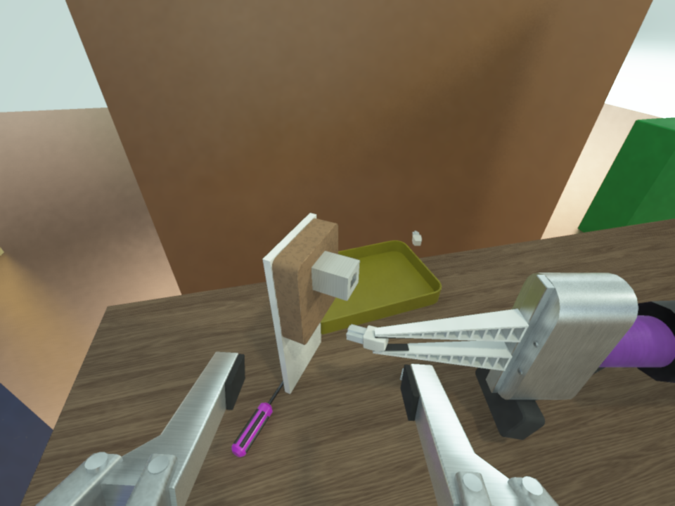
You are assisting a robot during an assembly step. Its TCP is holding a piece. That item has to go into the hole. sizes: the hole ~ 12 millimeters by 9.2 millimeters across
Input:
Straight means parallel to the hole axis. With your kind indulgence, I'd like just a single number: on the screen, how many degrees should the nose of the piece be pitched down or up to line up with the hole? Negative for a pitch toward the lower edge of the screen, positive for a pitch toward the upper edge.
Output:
+4°

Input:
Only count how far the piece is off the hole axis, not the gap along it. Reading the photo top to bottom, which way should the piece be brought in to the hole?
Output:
Toward the top

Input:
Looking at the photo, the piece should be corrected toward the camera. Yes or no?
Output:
Yes

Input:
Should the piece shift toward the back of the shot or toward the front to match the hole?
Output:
Toward the front

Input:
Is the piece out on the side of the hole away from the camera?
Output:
Yes
